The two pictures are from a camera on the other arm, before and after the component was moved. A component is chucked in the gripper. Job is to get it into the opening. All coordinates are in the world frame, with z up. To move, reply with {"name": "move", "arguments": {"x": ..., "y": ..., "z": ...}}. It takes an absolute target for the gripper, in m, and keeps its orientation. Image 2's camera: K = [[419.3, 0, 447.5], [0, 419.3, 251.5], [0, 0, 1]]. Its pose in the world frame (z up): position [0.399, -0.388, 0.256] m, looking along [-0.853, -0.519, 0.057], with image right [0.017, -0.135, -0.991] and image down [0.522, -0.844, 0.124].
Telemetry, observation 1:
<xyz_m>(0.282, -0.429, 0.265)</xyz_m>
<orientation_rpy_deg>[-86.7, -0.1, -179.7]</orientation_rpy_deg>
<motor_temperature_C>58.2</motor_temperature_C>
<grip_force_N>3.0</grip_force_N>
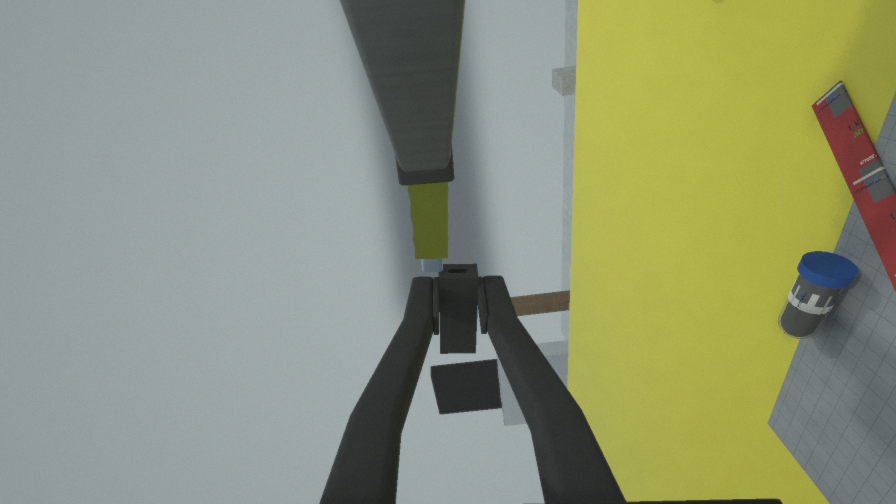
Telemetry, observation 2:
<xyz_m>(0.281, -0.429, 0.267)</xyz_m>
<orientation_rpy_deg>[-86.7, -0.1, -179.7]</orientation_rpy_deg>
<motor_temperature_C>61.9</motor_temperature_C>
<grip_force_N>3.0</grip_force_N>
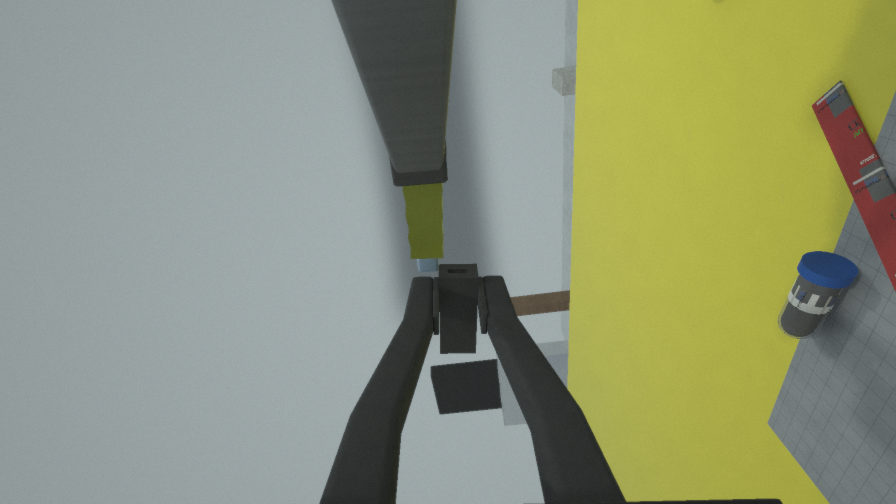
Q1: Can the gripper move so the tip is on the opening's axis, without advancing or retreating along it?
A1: {"name": "move", "arguments": {"x": 0.282, "y": -0.431, "z": 0.255}}
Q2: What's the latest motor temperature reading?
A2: 61.9 C
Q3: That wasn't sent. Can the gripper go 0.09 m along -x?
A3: {"name": "move", "arguments": {"x": 0.191, "y": -0.429, "z": 0.267}}
